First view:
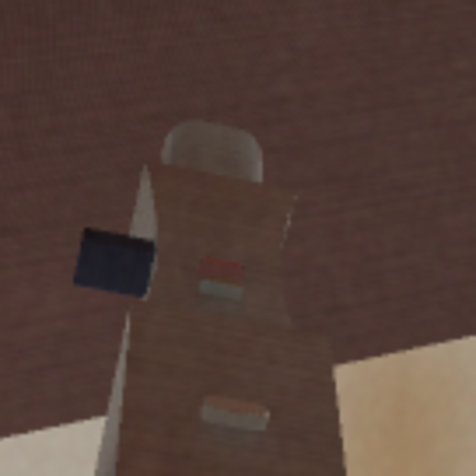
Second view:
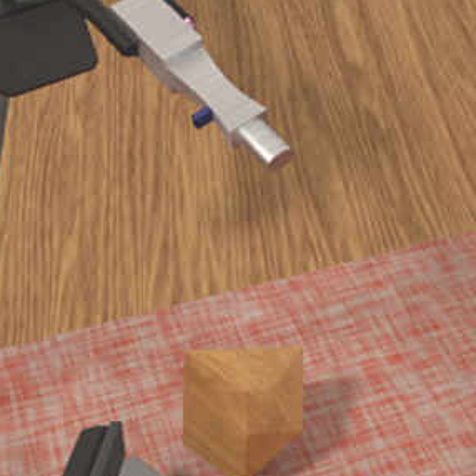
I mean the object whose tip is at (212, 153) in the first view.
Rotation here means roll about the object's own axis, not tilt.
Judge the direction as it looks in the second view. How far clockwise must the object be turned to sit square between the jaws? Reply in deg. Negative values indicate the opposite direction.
12
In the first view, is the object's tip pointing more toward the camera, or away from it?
away
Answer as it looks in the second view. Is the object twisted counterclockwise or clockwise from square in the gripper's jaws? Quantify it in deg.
12 degrees counterclockwise
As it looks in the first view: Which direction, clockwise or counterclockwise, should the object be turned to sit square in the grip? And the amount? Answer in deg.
12 degrees counterclockwise
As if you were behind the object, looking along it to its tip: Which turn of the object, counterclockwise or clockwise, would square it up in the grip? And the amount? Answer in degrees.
12 degrees counterclockwise
